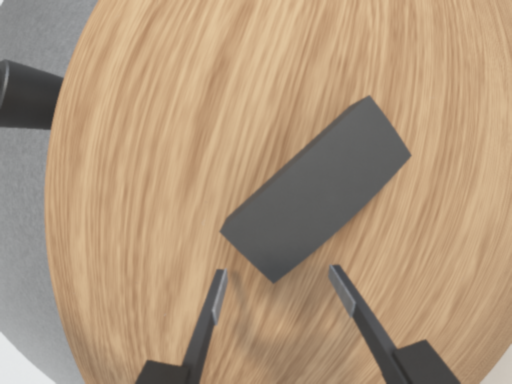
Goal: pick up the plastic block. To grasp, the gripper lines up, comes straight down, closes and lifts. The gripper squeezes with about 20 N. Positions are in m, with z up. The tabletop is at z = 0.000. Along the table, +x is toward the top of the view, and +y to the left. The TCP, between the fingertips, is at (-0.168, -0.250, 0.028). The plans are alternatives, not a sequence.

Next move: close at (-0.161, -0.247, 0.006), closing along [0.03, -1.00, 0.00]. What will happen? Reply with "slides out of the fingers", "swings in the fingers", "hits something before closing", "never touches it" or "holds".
slides out of the fingers

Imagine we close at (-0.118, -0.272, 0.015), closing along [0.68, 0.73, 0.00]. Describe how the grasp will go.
It's held firmly, and lifts cleanly.

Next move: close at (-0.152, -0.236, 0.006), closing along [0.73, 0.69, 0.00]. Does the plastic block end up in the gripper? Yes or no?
Yes

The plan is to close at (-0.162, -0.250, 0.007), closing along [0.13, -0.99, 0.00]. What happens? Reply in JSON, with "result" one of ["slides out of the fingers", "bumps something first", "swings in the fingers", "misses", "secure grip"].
{"result": "slides out of the fingers"}

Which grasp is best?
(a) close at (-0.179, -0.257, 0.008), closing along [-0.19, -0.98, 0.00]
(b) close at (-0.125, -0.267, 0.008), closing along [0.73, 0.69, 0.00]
(b)

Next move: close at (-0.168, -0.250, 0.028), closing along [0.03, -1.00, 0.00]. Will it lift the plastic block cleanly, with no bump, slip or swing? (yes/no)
no
